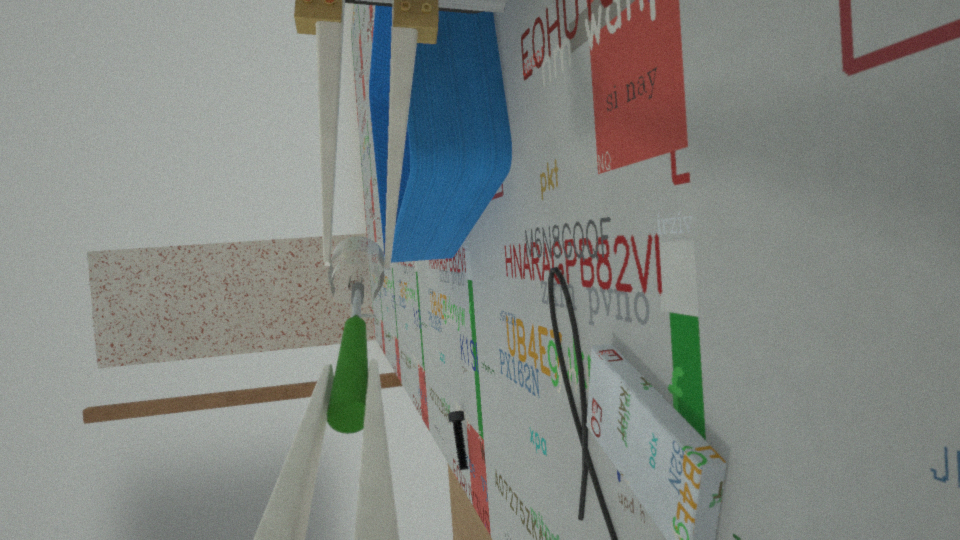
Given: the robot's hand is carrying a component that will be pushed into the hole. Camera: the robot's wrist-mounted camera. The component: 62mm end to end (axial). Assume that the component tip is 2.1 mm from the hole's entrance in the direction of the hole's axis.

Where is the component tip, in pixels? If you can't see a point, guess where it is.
[358, 287]

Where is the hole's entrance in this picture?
[354, 286]

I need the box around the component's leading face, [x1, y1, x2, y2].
[352, 281, 364, 292]

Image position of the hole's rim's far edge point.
[354, 292]

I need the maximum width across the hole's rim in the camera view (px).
14

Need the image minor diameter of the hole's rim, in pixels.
12

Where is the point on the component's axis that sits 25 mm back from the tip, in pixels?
[355, 330]

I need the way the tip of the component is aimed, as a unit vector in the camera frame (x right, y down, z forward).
[-0.13, -0.46, 0.88]

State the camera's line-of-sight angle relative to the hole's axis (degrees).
23

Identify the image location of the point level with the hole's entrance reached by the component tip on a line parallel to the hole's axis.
[358, 284]

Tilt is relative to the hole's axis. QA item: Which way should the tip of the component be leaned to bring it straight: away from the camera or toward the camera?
The tip should be leaned 6° away from the camera.

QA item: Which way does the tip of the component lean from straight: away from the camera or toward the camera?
The tip leans 6° toward the camera.

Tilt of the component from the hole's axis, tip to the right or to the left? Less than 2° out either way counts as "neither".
neither

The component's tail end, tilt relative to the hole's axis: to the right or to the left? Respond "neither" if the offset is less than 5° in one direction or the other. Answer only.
neither

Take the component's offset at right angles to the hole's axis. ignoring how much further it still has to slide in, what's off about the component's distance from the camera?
it's too close

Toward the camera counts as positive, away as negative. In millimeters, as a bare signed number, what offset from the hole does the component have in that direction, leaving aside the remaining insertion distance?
0.8

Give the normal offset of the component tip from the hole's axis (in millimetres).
1.3
